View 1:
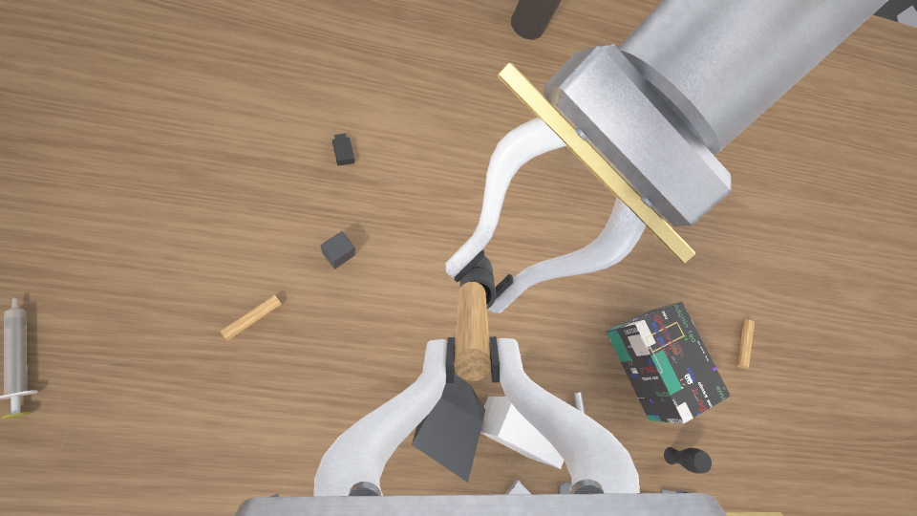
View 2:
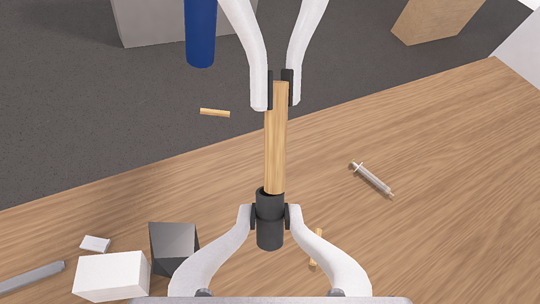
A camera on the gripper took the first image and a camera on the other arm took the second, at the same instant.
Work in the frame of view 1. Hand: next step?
Move the held pin 2.2 mm right and 0.8 mm to the far side. Then push it straight in.
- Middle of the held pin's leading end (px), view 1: [472, 294]
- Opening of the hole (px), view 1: [477, 295]
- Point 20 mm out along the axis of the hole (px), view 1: [479, 318]
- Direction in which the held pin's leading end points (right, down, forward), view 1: [0.03, -0.32, 0.95]
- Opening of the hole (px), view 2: [270, 191]
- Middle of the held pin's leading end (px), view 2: [274, 189]
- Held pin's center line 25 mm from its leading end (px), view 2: [275, 141]
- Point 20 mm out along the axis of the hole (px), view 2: [270, 153]
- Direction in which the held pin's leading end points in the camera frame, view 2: [-0.01, 0.94, 0.34]
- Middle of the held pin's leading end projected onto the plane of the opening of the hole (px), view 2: [274, 190]
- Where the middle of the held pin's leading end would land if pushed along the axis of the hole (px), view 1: [472, 293]
